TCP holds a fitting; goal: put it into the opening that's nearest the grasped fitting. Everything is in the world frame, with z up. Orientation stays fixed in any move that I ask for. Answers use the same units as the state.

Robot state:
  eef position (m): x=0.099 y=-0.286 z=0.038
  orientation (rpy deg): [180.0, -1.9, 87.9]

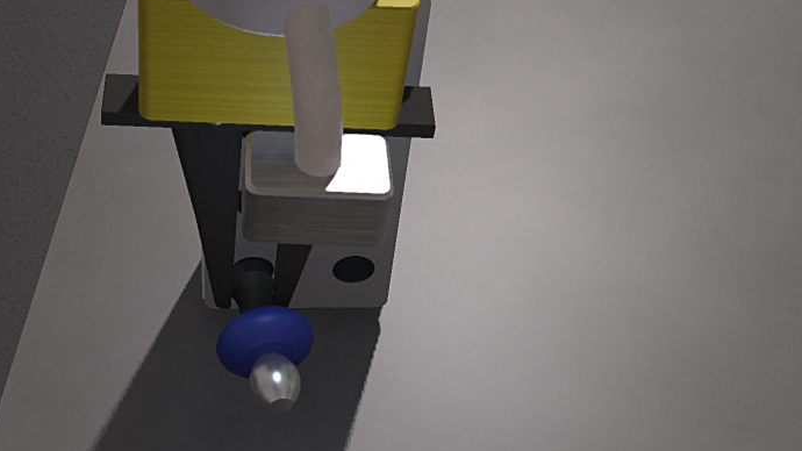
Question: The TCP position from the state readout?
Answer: x=0.099 y=-0.286 z=0.038
